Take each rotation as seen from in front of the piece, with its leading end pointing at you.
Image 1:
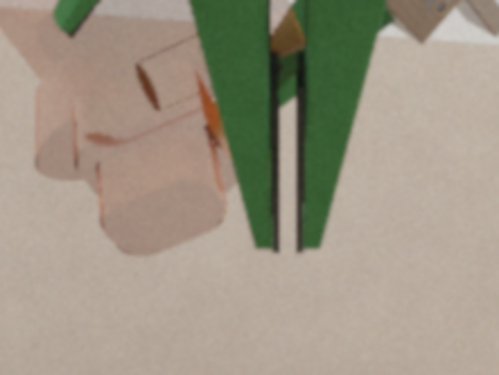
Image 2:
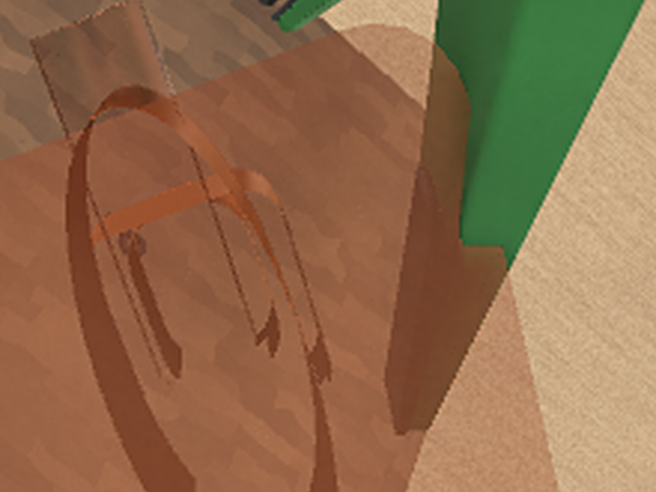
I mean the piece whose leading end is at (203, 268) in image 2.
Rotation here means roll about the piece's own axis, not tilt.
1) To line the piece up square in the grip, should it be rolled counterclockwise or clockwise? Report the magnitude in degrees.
Counterclockwise, 19.8 degrees
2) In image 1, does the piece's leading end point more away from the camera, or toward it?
Toward
